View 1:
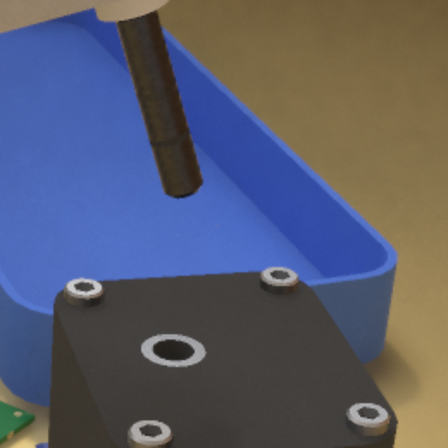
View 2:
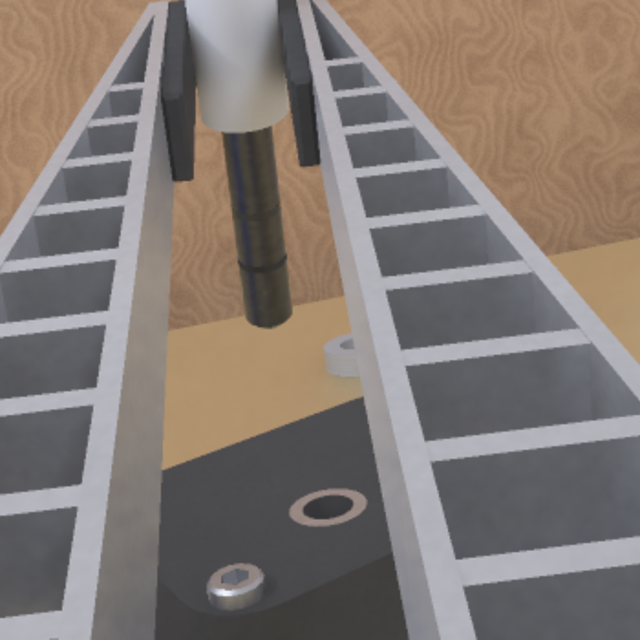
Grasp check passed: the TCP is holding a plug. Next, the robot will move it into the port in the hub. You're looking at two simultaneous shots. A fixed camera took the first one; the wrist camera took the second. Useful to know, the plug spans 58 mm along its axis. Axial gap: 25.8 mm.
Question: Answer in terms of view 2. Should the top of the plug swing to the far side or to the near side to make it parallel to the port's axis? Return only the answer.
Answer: far side
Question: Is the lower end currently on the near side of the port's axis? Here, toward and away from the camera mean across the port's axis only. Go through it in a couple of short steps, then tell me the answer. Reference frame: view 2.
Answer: View 2: lower end at (269, 318), port at (328, 507)
View 1: lower end at (185, 192), port at (173, 350)
Let g be the gap along the axis, d the offset away from view 2's camera, and s the offset to the right in view 2
s ≈ -4.1 mm
In view 2 it looks 23.1 mm out along the axis: 0.91 g + 0.41 d + 0.01 s = 23.1
In view 1 it looks -0.2 mm across the axis (right is positive): 0.98 d - 0.18 s = -0.2
Solving: g = 25.9 mm, d = -1.0 mm
Answer: yes
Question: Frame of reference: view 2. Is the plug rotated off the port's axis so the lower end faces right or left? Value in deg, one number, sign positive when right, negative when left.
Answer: -1
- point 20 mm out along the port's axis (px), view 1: (182, 238)
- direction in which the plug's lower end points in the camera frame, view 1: [0.26, 0.83, 0.50]
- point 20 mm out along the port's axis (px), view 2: (305, 355)
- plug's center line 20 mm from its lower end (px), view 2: (253, 183)
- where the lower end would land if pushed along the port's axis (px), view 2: (298, 515)
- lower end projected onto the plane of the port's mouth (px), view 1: (173, 337)
